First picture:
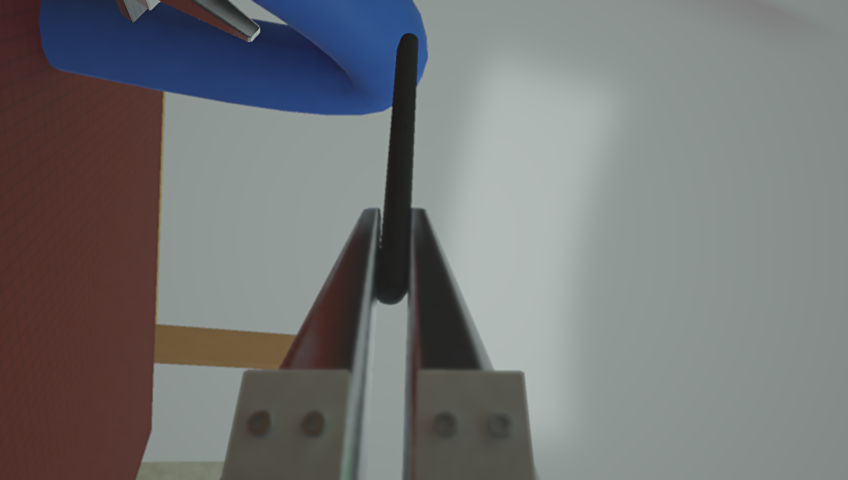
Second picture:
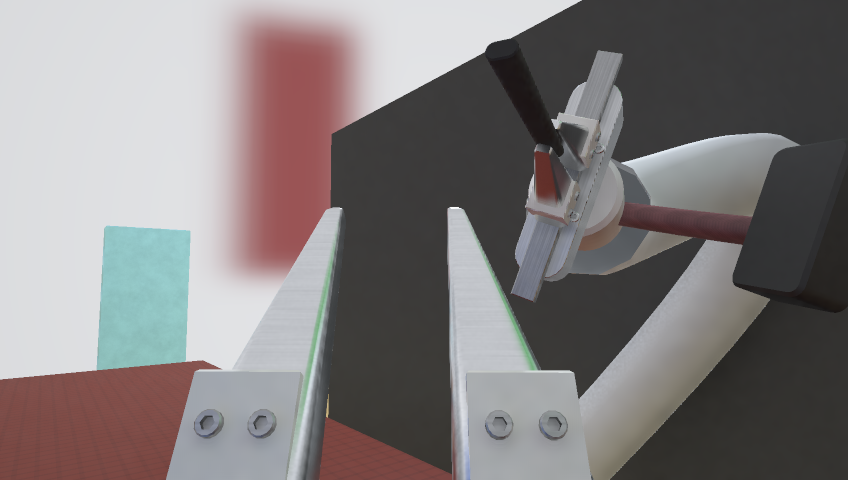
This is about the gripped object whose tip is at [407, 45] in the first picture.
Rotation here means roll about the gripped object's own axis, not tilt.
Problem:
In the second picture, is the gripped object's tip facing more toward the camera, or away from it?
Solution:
Toward

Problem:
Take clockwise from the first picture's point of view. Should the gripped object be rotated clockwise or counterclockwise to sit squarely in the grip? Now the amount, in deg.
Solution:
Counterclockwise, 21 degrees

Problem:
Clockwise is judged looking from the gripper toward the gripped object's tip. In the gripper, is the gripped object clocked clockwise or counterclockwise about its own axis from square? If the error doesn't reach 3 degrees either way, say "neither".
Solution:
Clockwise
